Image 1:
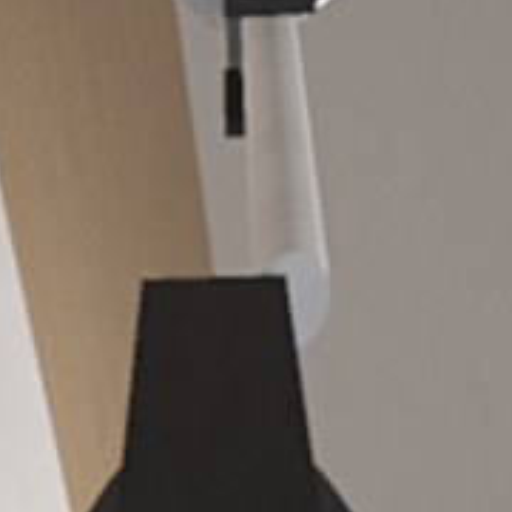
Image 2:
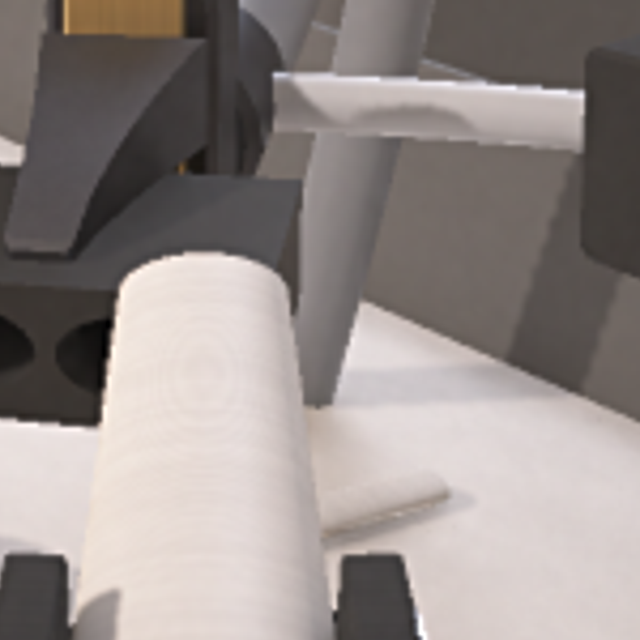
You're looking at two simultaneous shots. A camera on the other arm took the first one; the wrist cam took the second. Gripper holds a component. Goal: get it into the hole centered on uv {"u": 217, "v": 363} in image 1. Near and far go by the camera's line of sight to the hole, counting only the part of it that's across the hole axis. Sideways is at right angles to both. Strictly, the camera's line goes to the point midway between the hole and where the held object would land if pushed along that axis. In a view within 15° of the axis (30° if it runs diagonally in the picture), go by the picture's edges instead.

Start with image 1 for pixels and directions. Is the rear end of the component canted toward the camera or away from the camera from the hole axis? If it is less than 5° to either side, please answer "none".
toward
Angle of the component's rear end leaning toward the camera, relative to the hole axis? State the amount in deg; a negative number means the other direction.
9
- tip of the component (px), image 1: [290, 305]
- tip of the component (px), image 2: [203, 296]
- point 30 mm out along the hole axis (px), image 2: [91, 464]
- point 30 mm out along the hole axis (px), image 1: [215, 273]
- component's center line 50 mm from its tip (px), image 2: [203, 477]
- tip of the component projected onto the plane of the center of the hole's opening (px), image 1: [292, 316]
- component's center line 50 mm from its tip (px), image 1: [277, 139]
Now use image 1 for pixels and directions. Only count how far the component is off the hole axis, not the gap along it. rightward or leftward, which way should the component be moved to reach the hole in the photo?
leftward
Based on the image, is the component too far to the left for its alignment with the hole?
No
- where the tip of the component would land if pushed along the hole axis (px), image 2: [207, 287]
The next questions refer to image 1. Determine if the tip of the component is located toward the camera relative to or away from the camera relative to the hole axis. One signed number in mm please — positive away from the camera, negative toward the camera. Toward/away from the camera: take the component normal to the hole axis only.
-9.3
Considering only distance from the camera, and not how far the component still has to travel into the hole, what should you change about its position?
Move it farther from the camera
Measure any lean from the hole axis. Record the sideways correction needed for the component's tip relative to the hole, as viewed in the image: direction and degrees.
Right, 2°
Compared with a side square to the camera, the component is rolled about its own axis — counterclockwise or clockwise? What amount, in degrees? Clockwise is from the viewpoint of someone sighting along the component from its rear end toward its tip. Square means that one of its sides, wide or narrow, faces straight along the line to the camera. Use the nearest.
counterclockwise, 8°
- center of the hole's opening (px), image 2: [138, 362]
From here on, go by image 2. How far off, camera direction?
16.0 mm too close to the camera.
